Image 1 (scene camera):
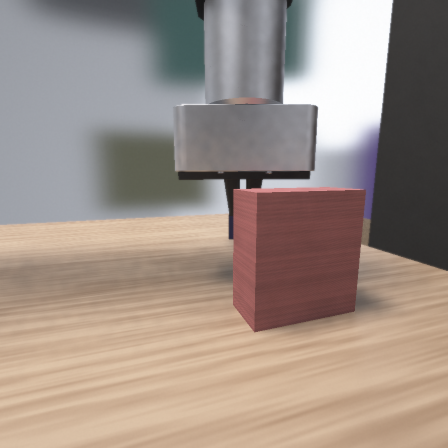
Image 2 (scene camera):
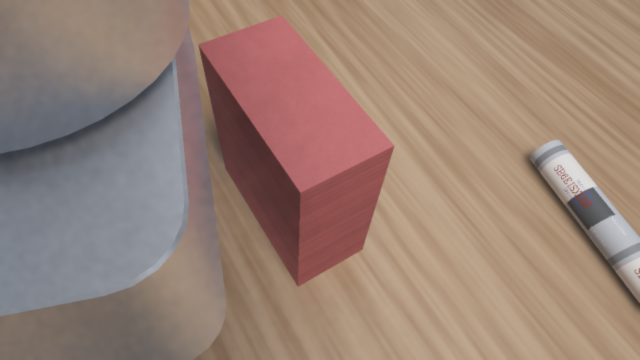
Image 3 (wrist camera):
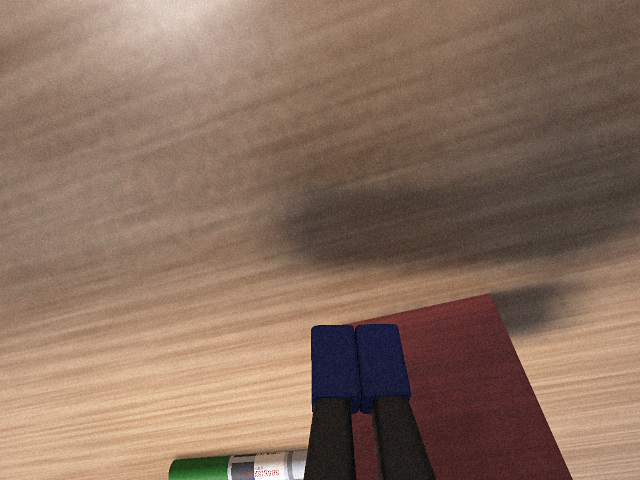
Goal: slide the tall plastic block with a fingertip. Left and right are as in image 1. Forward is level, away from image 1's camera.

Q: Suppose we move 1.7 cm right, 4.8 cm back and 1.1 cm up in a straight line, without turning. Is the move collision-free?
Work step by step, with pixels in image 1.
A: Path of the gripper's tip: (242, 238) to (274, 238)
Height above the table: 3.4 cm to 4.5 cm
After 3.5 cm, a finger hits the tall plastic block at (278, 239).
Answer: No.
